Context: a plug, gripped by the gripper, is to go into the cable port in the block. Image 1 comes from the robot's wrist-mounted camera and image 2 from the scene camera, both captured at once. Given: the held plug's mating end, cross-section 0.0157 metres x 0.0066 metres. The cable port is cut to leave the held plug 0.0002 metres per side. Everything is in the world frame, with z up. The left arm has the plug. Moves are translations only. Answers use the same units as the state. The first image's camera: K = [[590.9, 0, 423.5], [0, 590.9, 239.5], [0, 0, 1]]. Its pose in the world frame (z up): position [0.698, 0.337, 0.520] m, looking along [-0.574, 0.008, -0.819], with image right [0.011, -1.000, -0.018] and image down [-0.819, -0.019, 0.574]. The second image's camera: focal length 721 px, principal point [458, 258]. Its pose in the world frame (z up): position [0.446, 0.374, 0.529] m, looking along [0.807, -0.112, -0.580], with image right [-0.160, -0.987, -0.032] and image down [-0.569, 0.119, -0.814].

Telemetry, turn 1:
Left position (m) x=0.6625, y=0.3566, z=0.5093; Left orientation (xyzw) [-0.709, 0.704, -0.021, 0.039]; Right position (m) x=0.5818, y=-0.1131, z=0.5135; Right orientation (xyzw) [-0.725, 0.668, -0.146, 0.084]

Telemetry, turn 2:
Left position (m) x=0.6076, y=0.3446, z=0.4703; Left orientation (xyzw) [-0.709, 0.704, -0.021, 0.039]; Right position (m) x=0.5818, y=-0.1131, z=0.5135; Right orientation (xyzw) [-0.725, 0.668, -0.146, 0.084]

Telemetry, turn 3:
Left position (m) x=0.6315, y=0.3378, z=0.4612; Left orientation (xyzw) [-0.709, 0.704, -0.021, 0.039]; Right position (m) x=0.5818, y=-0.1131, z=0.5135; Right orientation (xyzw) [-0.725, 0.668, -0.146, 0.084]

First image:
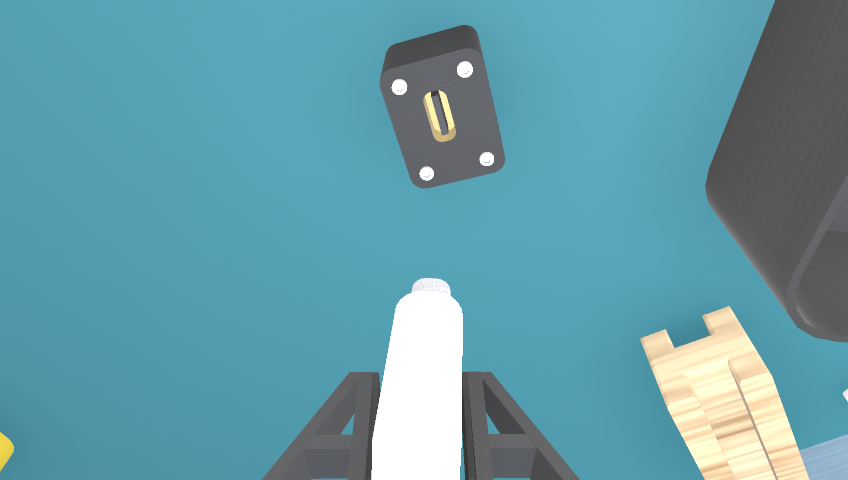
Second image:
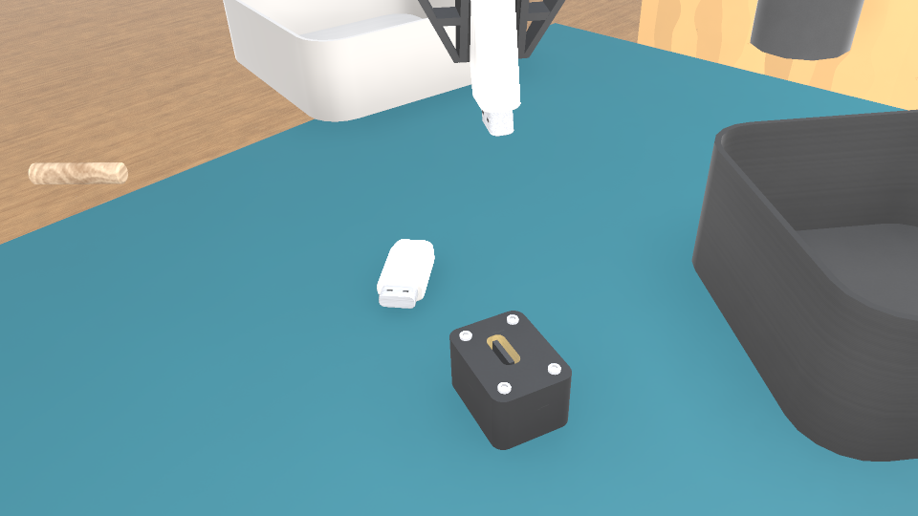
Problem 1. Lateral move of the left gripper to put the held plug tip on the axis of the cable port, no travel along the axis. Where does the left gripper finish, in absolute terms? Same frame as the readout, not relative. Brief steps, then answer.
Now at x=0.6315, y=0.3378, z=0.4612
Move by x=0.0005, y=-0.0020, z=0.0000
x: 0.6315 + 0.0005 = 0.6320
y: 0.3378 - 0.0020 = 0.3358
z: 0.4612 + 0.0000 = 0.4612
Answer: x=0.6320, y=0.3358, z=0.4612
